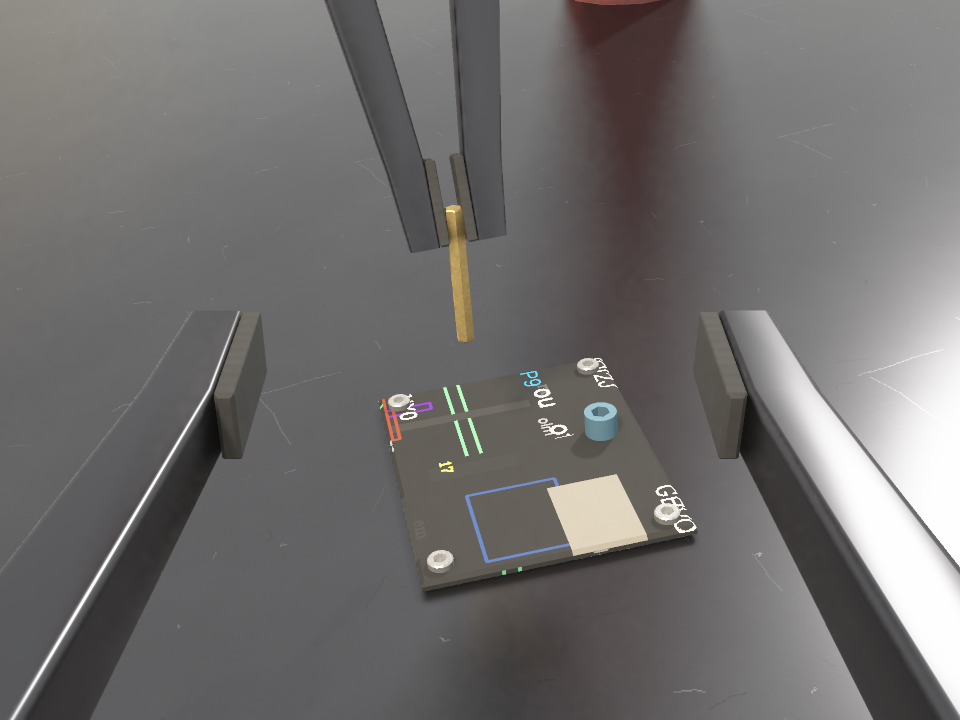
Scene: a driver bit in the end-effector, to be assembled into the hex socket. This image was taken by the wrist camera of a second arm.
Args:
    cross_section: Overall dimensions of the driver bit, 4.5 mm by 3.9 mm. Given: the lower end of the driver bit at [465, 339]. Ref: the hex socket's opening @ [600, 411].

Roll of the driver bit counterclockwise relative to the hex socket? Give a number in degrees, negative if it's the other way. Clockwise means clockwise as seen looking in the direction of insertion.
-1
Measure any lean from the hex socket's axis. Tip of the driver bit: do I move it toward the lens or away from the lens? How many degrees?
Away from the lens, 4°
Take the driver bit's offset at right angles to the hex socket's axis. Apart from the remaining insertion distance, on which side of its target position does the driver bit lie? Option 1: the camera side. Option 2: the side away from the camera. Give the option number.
1
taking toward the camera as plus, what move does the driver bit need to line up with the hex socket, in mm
-6.1 mm
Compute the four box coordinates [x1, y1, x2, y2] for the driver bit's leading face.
[457, 335, 474, 343]
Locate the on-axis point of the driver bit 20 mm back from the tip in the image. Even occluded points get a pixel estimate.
[458, 264]
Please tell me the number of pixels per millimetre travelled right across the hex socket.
3.8
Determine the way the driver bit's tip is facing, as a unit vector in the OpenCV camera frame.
[0.08, 0.88, 0.47]
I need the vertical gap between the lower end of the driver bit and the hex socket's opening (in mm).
29.2
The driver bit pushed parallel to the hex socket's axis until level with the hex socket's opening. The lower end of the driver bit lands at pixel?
[477, 435]
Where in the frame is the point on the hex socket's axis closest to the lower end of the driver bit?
[595, 315]
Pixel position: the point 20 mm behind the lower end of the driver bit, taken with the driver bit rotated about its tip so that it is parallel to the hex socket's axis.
[457, 266]
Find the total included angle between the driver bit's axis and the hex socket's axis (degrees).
4
